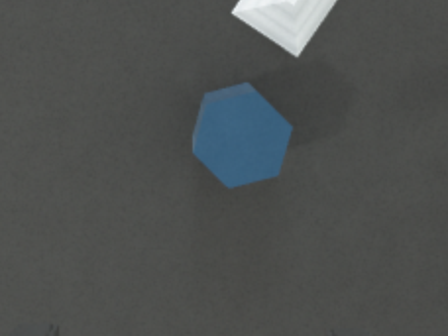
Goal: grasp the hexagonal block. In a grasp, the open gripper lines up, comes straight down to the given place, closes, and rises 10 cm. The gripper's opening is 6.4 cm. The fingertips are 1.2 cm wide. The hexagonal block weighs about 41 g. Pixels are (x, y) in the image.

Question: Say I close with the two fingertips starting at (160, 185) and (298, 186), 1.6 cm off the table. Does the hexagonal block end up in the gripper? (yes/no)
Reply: no
